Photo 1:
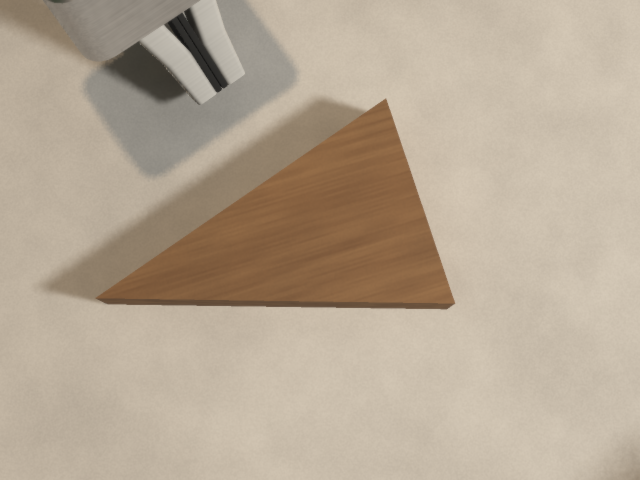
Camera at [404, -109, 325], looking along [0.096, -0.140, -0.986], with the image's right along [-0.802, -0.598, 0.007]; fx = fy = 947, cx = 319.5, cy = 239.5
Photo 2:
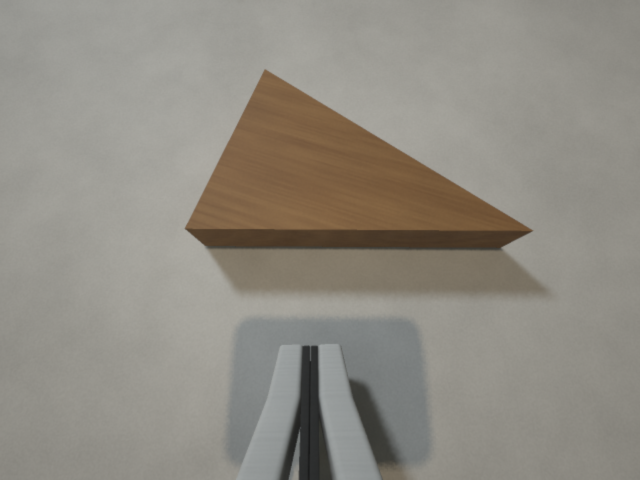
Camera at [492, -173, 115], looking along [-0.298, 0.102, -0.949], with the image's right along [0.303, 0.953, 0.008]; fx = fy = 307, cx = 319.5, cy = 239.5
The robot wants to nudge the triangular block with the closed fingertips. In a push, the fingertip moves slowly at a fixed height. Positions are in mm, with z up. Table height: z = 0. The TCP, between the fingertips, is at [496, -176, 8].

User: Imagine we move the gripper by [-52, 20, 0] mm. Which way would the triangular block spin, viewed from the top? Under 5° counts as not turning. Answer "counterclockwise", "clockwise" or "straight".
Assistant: straight

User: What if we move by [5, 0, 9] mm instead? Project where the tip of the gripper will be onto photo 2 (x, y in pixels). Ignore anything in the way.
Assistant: [315, 377]

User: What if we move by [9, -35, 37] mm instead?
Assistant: [145, 474]

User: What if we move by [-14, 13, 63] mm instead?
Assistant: [359, 252]

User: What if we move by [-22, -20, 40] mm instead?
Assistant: [188, 292]

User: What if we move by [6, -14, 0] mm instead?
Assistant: [273, 391]

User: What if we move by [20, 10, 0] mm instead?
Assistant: [359, 411]
